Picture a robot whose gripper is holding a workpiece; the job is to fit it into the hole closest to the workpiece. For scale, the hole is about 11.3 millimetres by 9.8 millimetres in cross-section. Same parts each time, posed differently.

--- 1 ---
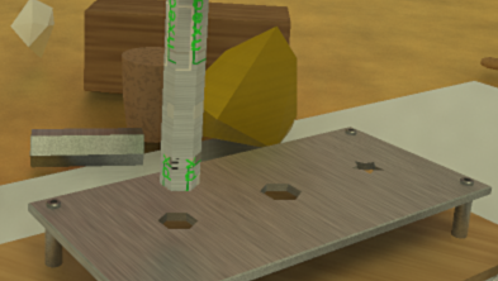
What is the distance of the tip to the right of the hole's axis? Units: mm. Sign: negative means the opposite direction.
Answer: 0.0

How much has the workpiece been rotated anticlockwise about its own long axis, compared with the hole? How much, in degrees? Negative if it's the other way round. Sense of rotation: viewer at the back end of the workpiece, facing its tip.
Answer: 0

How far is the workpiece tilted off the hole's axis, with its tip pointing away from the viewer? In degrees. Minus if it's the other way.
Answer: 0

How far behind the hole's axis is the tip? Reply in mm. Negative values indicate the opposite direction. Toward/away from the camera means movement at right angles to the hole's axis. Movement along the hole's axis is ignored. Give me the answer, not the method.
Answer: -0.1
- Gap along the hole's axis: 11.1 mm

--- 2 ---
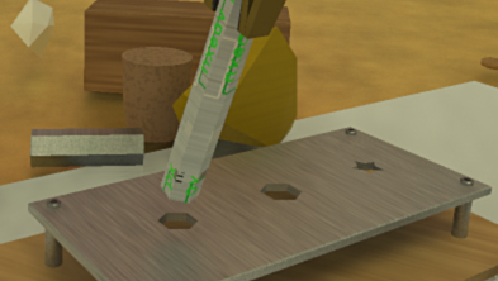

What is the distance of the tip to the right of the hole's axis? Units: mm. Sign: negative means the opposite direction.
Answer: 0.0

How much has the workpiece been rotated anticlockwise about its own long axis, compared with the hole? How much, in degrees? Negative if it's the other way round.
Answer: -4

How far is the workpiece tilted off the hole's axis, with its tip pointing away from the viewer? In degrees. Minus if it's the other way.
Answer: 12

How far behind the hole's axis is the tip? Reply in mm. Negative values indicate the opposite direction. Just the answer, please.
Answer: 0.1
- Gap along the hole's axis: 8.8 mm

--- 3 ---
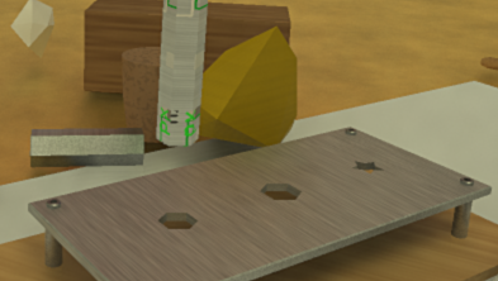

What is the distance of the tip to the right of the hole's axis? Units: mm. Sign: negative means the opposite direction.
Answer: -1.1

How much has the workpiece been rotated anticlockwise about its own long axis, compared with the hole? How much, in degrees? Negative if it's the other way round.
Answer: 3

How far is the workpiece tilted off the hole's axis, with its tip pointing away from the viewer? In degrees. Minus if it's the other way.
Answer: 1

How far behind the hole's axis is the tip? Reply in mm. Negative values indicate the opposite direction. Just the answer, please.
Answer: -8.8
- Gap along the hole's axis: 27.5 mm

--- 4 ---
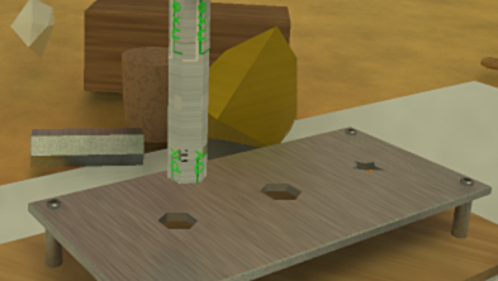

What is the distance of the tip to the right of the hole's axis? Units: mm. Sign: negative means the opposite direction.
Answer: 2.0

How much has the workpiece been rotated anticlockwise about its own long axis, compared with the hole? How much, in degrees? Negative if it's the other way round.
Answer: 8

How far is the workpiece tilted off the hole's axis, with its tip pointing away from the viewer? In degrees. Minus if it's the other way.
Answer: -2

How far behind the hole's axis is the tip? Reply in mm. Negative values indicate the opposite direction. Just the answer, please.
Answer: -0.2
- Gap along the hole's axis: 13.2 mm
